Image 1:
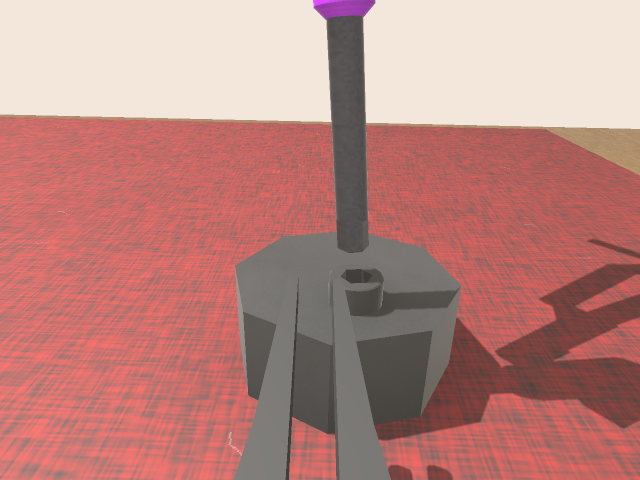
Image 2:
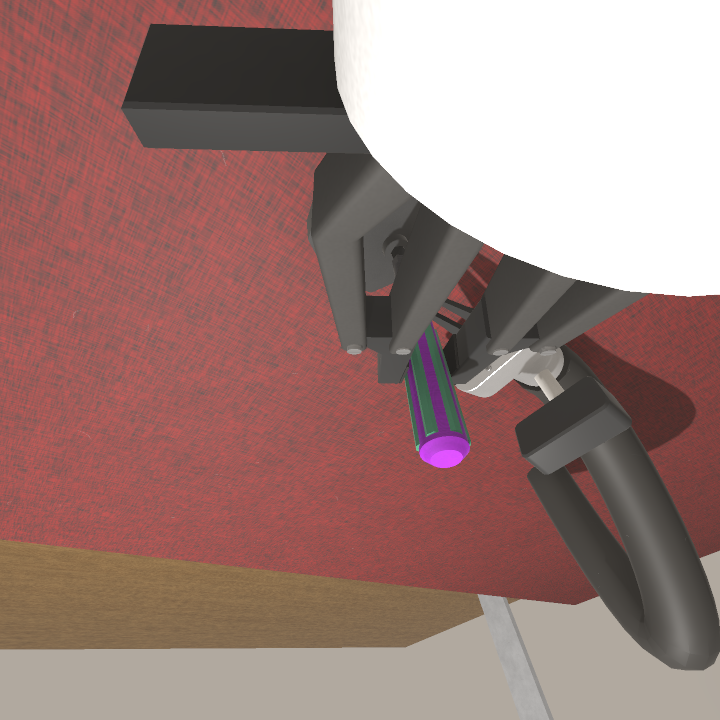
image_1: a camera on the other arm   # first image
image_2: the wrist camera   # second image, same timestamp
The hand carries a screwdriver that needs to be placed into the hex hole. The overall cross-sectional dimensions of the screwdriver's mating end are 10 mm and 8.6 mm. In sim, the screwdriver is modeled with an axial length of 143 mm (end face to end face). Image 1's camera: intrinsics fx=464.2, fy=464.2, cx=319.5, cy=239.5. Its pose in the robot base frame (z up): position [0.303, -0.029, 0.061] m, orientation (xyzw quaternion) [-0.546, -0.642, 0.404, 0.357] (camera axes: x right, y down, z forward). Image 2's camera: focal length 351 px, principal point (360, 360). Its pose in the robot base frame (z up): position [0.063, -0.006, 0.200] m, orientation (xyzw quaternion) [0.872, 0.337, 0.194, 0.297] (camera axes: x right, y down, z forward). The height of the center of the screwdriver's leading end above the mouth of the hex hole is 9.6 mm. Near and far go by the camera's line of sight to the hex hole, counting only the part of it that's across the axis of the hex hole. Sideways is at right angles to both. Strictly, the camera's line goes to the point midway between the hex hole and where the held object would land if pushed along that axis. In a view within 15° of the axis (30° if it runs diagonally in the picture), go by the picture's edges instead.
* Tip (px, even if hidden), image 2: (399, 260)
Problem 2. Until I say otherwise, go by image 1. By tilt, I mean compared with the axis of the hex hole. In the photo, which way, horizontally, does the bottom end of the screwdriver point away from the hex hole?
Right
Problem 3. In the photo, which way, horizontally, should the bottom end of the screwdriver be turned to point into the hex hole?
Left
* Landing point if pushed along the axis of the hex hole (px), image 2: (396, 254)
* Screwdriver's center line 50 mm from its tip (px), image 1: (347, 81)
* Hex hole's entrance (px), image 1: (356, 275)
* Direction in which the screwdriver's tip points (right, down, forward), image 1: [0.06, 0.94, 0.33]
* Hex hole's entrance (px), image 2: (398, 253)
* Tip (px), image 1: (353, 248)
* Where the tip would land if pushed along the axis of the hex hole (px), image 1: (351, 275)
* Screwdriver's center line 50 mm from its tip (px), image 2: (409, 303)
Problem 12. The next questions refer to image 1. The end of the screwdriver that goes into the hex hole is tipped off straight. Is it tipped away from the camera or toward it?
toward
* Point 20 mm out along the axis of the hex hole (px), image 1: (359, 218)
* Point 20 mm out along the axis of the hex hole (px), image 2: (405, 266)
